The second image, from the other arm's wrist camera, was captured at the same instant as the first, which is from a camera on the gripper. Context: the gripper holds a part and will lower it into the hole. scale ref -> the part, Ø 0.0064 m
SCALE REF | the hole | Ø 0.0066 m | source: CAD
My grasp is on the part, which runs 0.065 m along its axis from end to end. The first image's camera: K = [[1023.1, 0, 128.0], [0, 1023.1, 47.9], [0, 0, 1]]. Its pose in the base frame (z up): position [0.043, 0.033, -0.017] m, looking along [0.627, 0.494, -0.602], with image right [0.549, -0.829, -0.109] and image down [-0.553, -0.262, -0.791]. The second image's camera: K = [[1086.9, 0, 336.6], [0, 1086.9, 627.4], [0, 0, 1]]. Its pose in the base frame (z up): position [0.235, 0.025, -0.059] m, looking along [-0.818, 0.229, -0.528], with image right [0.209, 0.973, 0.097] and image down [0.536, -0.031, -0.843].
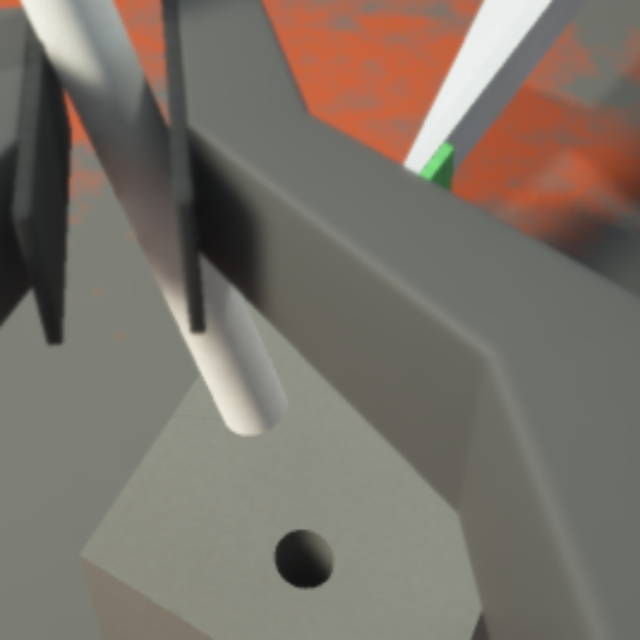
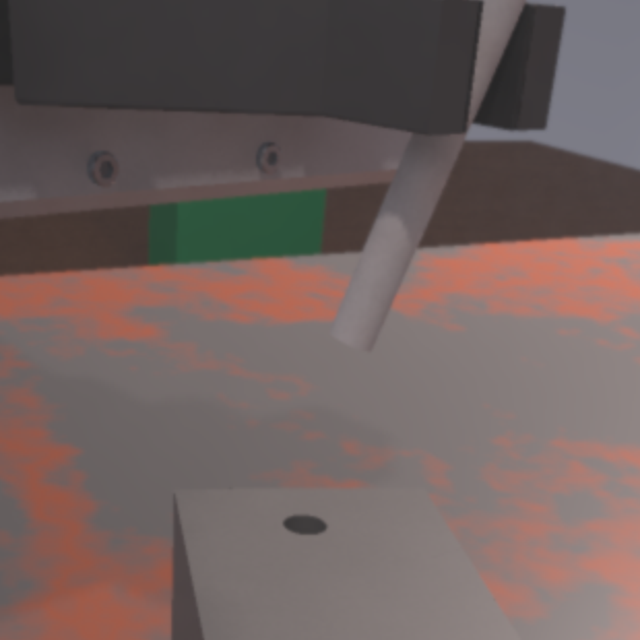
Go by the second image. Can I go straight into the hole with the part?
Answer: No. Swing the part's top 17° to the left and 5° toward the viewer, pivoting on its tip. Shift the part 3.9 mm to the left and 2.3 mm toward the viewer. Then slide it straight in.
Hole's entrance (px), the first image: x=304, y=558
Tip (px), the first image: x=255, y=407
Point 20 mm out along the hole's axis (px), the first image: x=303, y=460
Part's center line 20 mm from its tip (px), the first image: x=184, y=253
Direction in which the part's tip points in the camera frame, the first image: [0.37, 0.83, 0.42]
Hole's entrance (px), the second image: x=305, y=524
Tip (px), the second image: x=350, y=340
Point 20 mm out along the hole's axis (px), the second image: x=316, y=396
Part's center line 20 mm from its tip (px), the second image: x=412, y=197
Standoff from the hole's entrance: 27.5 mm
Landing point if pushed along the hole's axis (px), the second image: x=331, y=520
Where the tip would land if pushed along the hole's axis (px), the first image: x=263, y=549
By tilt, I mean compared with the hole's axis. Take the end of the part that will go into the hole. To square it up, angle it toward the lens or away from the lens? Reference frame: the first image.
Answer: Away from the lens
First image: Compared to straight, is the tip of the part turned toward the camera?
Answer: Yes
